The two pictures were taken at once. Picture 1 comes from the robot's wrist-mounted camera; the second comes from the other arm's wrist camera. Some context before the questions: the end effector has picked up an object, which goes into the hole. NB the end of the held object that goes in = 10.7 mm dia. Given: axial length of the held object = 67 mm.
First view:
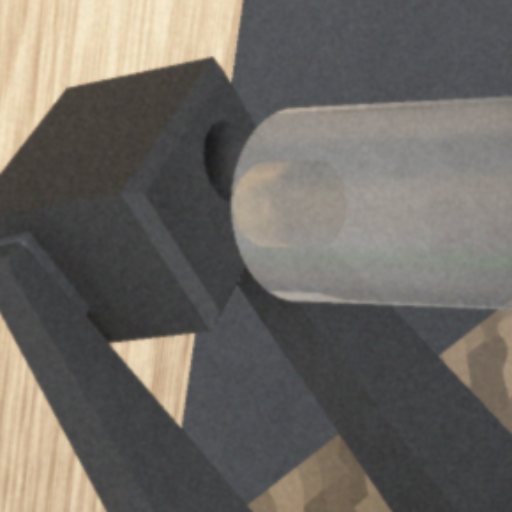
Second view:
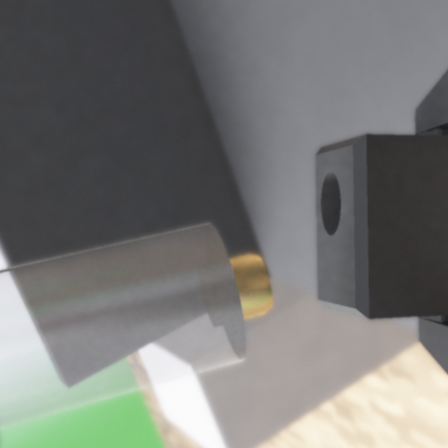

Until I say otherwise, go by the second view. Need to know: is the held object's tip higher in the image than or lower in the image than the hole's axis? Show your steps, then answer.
Tip at (264, 281), hole at (330, 203)
Gap along the axis ≈ 11.7 mm
Pushed straight in, it lands at (329, 279)
Its miss has a component of 75.6 px toward the bottom of the picture
Scale that way ≈ 5.76 px/mm
Offset = 75.6 / 5.76 = 13.1 mm
Answer: Lower
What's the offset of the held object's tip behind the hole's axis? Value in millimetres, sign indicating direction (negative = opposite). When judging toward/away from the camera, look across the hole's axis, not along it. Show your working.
The second view: tip at (264, 281), hole at (330, 203)
The first view: tip at (259, 204), hole at (228, 161)
Let g be the gap along the axis, d the offset away from the second view's camera, and s the offset downward in the second view
s ≈ 13.1 mm
In the second view it looks 11.4 mm out along the axis: 0.95 g + 0.31 d - 0.01 s = 11.4
In the first view it looks 6.0 mm across the axis (down is positive): -0.83 d + 0.56 s = 6.0
Solving: g = 11.6 mm, d = 1.6 mm
Answer: 1.6
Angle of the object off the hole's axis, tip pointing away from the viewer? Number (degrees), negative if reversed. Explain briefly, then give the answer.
If it were straight, the object would be seen about 76° from end-on
It's seen about 78° from end-on
Its back end leans 78 - 76 = 2° away from the viewer, so its tip points toward the viewer
Answer: -2
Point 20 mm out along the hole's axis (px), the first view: (354, 139)
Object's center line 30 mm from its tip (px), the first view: (450, 203)
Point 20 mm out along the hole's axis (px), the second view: (215, 204)
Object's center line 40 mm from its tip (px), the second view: (17, 343)
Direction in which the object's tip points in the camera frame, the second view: [0.92, -0.22, 0.33]
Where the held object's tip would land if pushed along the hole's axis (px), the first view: (184, 216)
